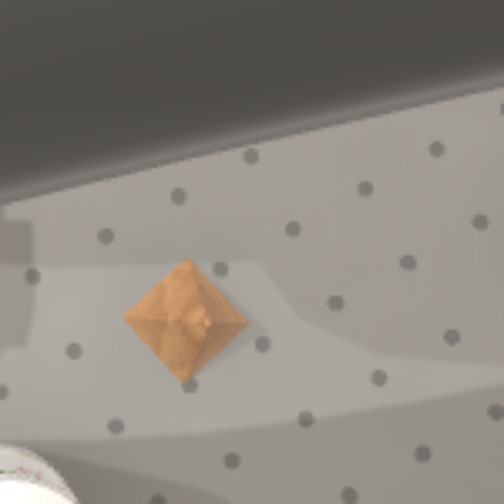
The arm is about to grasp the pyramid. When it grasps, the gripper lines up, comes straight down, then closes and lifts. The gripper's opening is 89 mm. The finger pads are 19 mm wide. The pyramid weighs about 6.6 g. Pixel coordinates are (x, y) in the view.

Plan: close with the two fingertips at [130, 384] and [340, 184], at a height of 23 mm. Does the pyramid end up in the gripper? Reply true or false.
true
